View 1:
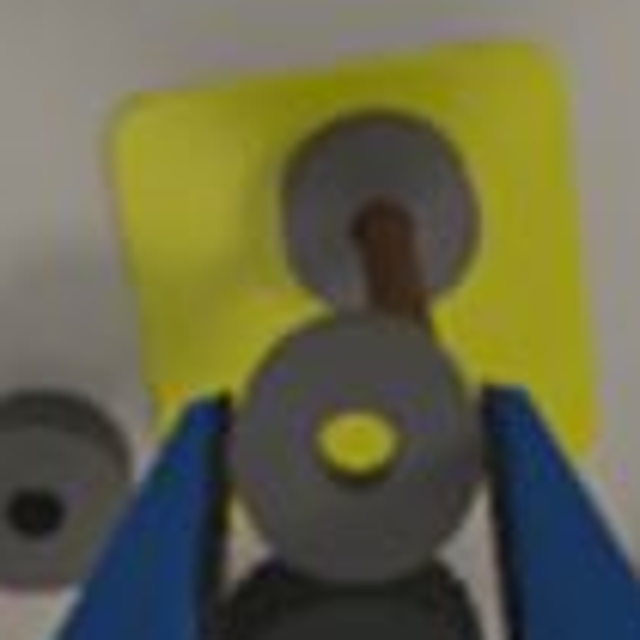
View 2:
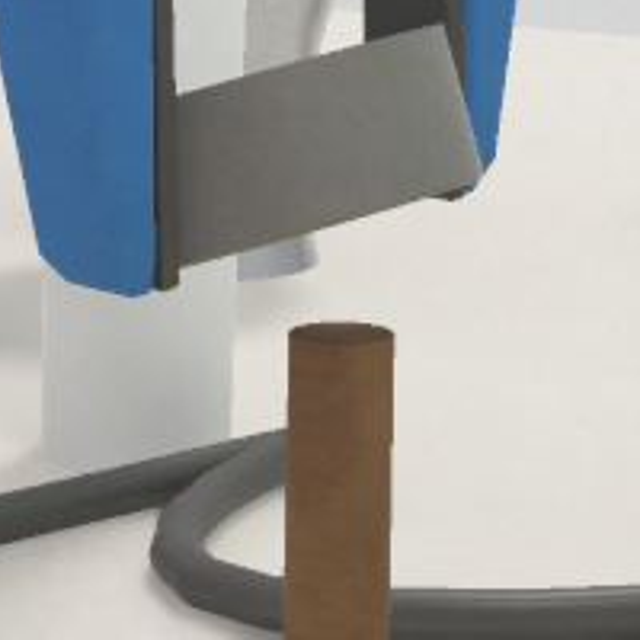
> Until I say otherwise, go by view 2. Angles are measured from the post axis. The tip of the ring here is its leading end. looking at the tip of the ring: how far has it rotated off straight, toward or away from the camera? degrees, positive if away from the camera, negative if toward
-9.6°
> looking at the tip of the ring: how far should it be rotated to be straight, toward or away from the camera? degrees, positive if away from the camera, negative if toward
+9.6°
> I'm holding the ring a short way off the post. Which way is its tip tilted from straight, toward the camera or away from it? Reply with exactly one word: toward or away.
toward
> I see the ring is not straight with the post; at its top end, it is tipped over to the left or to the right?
It is tipped to the left.
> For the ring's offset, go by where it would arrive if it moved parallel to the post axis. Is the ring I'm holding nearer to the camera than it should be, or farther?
It's nearer than it should be.
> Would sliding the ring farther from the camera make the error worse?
No
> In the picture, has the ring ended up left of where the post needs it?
Yes
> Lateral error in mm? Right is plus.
-2.9 mm
